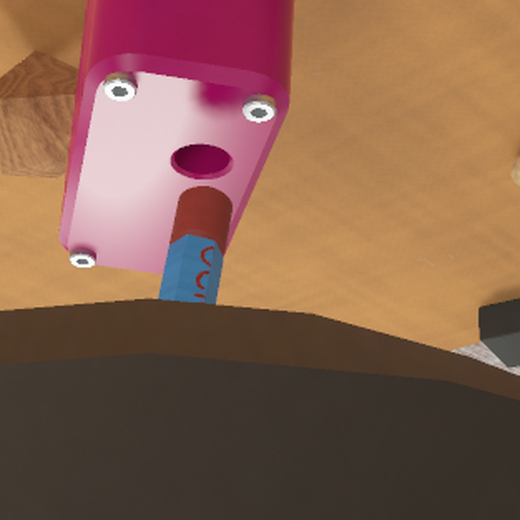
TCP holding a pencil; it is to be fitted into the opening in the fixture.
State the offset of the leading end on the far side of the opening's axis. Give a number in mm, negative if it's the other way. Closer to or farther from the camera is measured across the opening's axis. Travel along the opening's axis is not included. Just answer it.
-3.9
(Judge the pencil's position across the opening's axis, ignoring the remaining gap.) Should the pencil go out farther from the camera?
Yes
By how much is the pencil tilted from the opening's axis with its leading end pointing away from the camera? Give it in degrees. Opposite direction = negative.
9.4
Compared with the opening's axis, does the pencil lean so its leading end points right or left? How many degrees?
right, 5.2°
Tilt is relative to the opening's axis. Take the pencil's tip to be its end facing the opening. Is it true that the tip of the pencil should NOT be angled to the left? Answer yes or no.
no
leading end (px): (206,200)
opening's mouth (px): (201,162)
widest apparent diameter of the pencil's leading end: 43 px
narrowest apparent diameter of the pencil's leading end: 28 px
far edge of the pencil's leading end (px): (204,214)
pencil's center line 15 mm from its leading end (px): (192,270)
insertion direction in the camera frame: [0.09, -0.93, 0.36]
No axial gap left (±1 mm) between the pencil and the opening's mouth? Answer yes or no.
no
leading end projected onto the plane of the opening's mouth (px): (209,150)
